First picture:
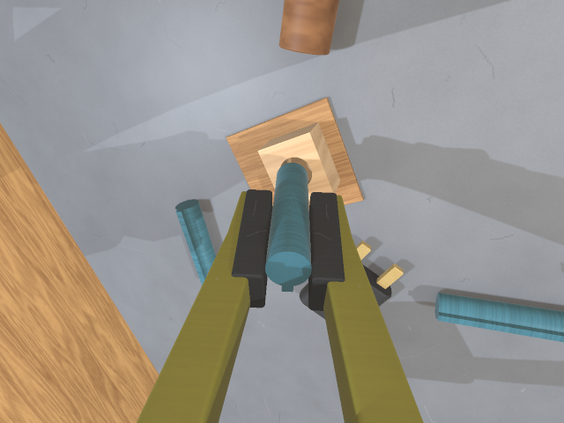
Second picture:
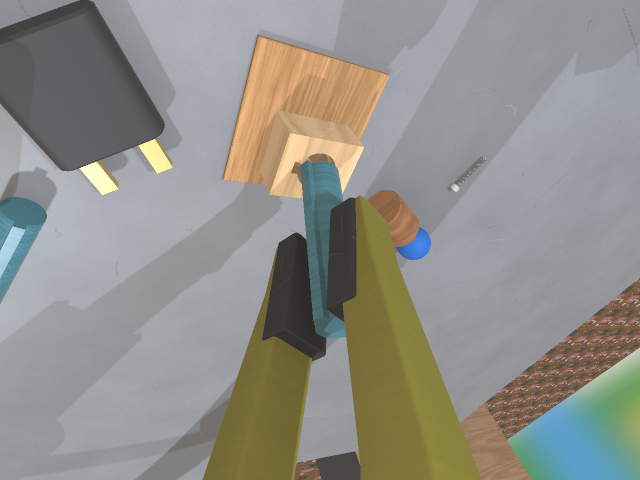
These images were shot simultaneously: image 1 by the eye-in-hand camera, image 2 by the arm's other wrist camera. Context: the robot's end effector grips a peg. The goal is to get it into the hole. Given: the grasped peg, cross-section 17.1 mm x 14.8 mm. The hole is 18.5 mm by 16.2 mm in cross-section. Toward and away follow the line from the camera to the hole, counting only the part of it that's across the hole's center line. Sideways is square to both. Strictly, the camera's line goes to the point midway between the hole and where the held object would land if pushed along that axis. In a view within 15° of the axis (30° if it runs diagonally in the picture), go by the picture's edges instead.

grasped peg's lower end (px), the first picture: (292, 176)
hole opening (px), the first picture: (295, 173)
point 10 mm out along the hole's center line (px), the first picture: (289, 181)
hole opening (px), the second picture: (316, 170)
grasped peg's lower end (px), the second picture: (320, 175)
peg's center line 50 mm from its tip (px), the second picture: (334, 284)
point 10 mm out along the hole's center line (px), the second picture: (324, 185)
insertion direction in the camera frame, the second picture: [-0.32, -0.67, 0.67]
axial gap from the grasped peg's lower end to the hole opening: 4.3 mm
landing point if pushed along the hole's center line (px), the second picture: (317, 169)
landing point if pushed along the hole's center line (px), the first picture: (294, 173)

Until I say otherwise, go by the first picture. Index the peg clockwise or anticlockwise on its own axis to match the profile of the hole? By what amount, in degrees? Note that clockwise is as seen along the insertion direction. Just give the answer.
anticlockwise, 26°

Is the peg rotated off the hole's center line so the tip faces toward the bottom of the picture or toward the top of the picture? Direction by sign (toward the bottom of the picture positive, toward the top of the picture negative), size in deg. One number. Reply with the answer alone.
-4

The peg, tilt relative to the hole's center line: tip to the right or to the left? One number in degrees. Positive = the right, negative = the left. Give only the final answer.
-15

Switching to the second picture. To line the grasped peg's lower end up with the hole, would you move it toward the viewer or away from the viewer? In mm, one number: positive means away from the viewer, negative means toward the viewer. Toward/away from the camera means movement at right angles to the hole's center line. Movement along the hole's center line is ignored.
+0.4
